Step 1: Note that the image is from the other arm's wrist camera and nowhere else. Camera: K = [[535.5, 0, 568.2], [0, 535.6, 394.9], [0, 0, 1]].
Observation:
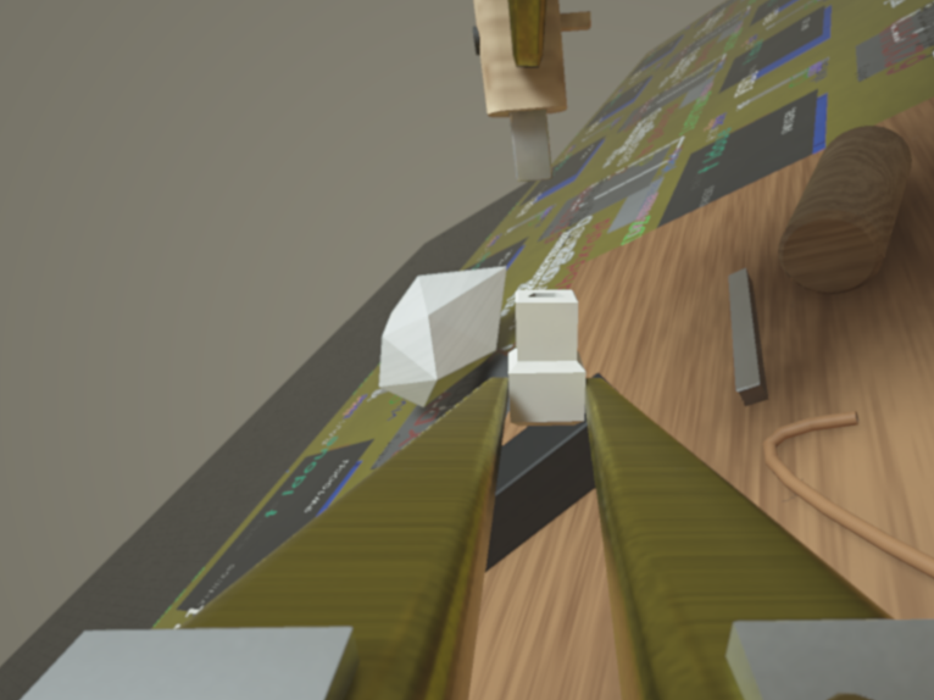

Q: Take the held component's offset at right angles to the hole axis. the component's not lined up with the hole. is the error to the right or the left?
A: to the left

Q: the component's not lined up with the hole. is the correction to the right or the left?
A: to the right

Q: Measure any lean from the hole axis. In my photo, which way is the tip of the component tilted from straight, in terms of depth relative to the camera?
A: Toward the camera

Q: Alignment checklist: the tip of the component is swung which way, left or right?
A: right

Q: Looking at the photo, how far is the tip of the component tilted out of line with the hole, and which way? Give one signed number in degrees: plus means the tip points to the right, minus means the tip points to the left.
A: 6°

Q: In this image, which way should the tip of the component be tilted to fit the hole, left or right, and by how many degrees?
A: Left, 6 degrees
